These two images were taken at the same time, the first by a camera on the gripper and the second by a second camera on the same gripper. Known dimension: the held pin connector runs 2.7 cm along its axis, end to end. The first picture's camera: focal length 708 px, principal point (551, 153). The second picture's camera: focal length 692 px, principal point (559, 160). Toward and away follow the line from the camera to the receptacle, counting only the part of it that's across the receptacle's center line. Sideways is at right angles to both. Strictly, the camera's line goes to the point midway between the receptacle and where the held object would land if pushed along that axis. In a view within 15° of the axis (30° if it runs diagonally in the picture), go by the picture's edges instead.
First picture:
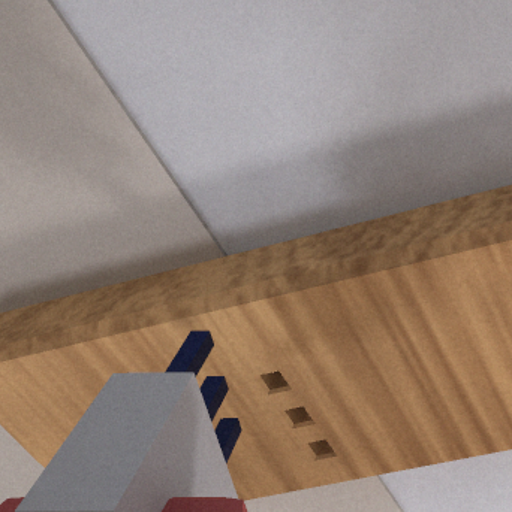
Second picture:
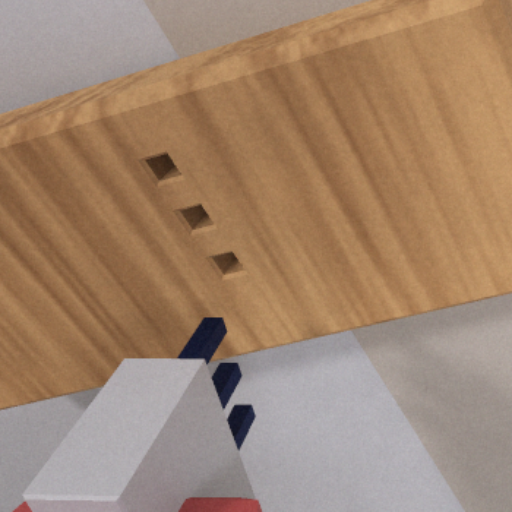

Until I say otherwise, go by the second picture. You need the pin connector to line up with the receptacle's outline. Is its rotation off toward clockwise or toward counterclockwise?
It's off toward clockwise.
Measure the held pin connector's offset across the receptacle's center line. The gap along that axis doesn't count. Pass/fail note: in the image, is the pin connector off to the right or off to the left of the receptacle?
Off to the right
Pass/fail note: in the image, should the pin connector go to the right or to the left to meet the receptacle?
To the left
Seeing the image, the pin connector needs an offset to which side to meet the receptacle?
The left
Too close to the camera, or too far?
Too far.
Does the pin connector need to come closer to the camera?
Yes.
